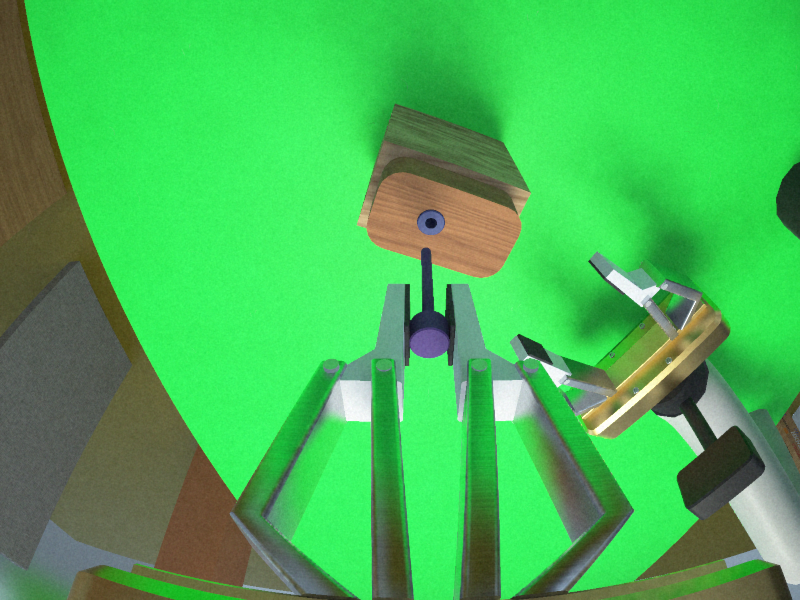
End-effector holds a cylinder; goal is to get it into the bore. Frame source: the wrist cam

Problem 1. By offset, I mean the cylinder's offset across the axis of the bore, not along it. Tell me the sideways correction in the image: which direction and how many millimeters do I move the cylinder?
Right, 2.5 mm

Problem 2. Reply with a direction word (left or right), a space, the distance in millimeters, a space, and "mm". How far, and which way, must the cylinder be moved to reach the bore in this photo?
right 2.5 mm

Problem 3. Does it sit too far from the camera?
Yes.

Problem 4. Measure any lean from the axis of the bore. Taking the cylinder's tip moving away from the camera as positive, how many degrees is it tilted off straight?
2°

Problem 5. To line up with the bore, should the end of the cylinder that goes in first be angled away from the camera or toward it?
toward
